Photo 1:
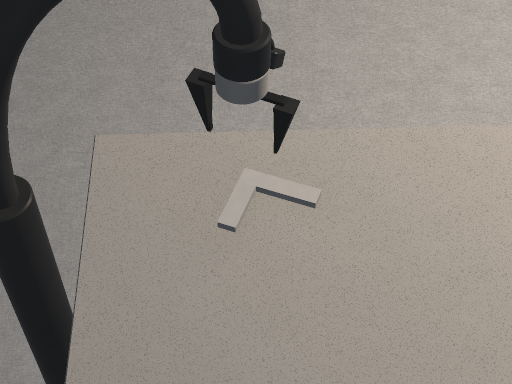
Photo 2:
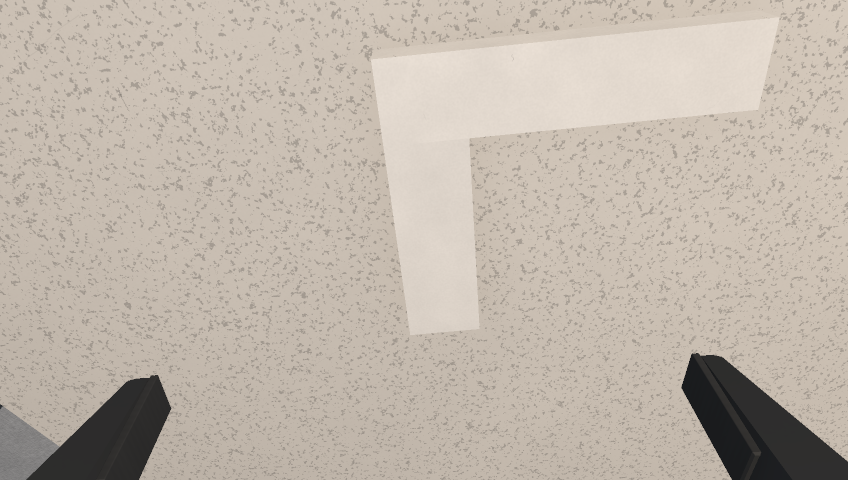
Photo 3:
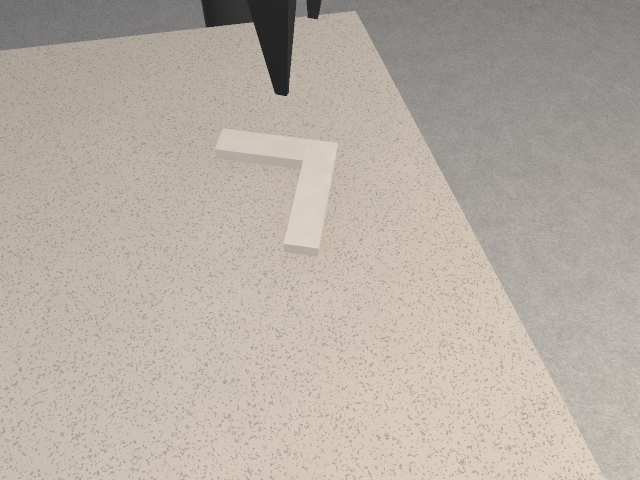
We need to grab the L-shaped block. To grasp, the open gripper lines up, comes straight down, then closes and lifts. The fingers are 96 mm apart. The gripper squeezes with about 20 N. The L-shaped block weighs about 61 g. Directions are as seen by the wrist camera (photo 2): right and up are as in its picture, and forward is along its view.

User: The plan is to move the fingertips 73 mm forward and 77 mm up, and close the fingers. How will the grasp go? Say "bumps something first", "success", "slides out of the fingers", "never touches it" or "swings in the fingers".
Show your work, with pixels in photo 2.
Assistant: Open fingertips: [274, 85] and [577, 74]
Their height above the table: 7 mm
Way in: a finger hits the L-shaped block at [586, 64].
Answer: bumps something first

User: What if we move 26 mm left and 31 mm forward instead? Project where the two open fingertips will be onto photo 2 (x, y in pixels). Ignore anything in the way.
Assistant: [116, 356] and [517, 340]

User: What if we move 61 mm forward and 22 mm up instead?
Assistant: [262, 260] and [587, 247]
